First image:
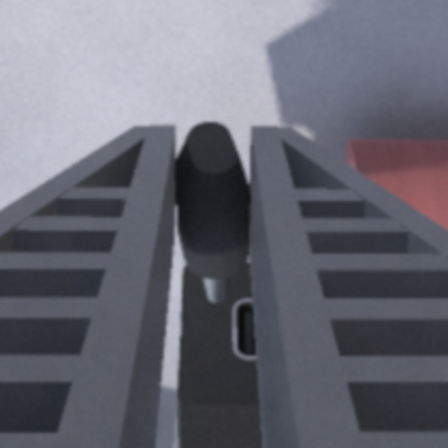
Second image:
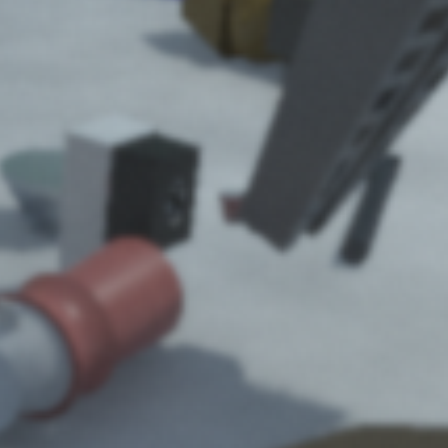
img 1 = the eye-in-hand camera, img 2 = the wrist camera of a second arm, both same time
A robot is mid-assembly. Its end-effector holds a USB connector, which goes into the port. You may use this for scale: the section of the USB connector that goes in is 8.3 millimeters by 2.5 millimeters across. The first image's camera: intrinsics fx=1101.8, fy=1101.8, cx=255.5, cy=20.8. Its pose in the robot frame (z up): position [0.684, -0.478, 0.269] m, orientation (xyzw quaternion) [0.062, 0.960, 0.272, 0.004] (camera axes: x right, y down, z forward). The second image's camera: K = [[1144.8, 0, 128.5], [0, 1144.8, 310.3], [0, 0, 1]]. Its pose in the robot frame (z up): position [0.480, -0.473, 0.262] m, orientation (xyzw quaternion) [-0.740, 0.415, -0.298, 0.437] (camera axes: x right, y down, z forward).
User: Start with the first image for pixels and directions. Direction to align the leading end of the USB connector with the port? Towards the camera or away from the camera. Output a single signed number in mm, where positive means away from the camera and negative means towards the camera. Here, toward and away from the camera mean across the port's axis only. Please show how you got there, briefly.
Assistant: The first image: leading end at (212, 273), port at (249, 328)
The second image: leading end at (222, 207), port at (175, 202)
Let g be the gap along the axis, d the offset away from the first image's camera, and s the offset to the right in the first image
s ≈ -4.5 mm
In the first image it looks 6.1 mm out along the axis: 0.68 g + 0.73 d + 0.02 s = 6.1
In the second image it looks -2.1 mm across the axis (down is positive): 0.92 d + 0.38 s = -2.1
Solving: g = 9.6 mm, d = -0.4 mm
Answer: 0.4

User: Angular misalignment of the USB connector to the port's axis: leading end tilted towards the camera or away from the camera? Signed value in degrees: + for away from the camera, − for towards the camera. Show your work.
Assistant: If it were straight, the USB connector would be seen about 46° from end-on
It's seen about 32° from end-on
Its back end leans 46 - 32 = 14° towards the camera, so its leading end points away from the camera
Answer: 14

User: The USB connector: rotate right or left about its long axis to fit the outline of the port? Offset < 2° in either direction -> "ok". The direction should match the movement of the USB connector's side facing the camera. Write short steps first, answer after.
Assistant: Across its leading end, its midline runs from (202, 275) to (223, 271)
Matched to the port, that would run from (202, 273) to (223, 273)
So it's rolled about 14° right
Answer: left

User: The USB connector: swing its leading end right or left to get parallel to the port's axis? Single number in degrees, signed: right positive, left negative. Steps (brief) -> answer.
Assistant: Leading end at (212, 273)
20 mm back along its center line: (212, 171)
If it were straight, that would be at (214, 138)
The difference has a component of 1.0 px left
At about 9.38 px/mm, that's 1.0 / 9.38 = 0.1 mm
Its back end leans asin(0.1 / 20) = 0° that way
Answer: 0

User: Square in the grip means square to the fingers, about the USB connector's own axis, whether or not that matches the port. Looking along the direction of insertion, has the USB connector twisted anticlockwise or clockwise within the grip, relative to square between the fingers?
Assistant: anticlockwise
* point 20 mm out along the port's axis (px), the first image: (253, 203)
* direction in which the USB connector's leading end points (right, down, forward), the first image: [-0.02, 0.70, 0.71]
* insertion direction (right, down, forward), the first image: [-0.03, 0.85, 0.52]
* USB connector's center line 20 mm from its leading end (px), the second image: (304, 211)
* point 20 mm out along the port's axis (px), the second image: (253, 228)
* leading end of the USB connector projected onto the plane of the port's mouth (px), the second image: (187, 196)
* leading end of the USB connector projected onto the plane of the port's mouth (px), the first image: (212, 329)

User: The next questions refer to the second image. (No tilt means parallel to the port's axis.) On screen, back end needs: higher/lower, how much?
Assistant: Lower, 13°
